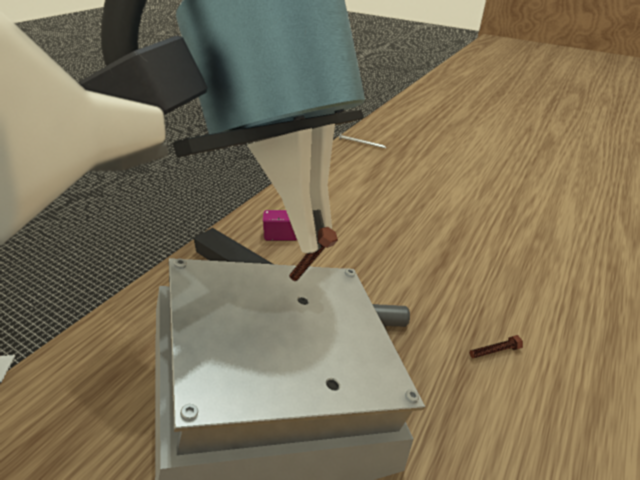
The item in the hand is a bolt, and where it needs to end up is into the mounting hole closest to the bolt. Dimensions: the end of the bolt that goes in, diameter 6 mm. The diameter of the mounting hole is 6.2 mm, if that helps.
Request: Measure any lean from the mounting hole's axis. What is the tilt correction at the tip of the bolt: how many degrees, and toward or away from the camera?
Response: 7° toward the camera
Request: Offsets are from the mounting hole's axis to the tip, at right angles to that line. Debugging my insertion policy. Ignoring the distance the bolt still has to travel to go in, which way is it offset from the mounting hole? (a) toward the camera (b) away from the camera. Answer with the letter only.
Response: b
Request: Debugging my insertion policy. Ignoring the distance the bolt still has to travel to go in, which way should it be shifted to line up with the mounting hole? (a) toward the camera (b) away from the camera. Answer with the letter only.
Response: a
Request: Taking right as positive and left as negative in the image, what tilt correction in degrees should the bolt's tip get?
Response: 15°
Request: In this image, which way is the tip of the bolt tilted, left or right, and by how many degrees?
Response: Left, 15 degrees
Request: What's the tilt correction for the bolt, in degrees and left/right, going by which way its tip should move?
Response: 15° right
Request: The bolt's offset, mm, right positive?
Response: -9 mm
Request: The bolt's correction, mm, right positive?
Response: 9 mm
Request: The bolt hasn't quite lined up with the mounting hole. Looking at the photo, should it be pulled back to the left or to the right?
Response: It should be pulled back to the right.
